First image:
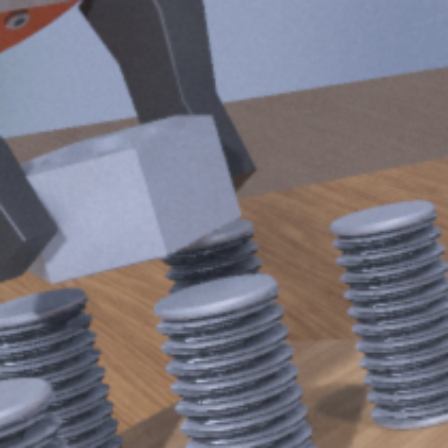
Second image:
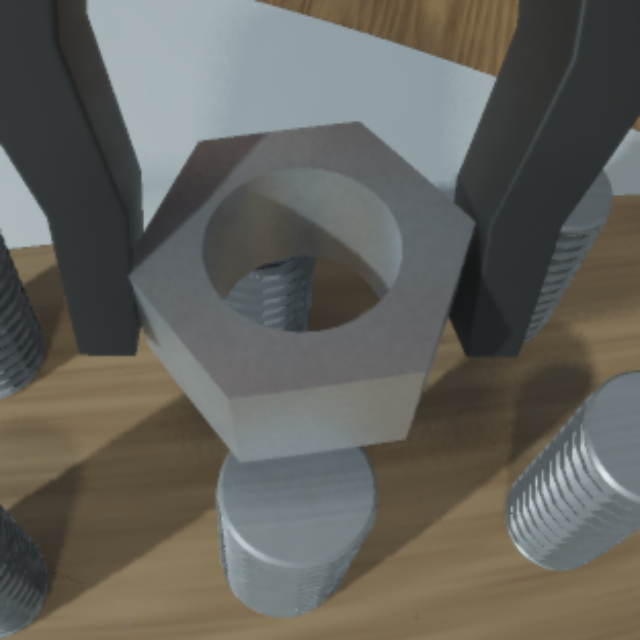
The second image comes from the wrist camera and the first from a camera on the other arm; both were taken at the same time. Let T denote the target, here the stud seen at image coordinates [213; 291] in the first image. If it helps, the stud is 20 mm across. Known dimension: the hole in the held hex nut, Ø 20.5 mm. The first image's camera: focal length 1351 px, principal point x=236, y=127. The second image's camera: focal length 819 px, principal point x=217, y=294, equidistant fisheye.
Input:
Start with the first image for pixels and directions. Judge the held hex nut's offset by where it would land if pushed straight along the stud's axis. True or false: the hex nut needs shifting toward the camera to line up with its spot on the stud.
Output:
True
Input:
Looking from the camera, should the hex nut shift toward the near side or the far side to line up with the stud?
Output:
Near side
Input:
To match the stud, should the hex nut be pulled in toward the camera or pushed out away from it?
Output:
Pulled in
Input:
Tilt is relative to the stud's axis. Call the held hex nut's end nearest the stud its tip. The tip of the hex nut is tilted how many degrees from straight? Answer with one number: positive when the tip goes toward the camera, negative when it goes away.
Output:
-2.1°
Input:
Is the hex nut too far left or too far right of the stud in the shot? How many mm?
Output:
Left, 11 mm
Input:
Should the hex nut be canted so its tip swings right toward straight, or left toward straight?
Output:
Left
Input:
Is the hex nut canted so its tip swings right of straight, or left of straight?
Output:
Right
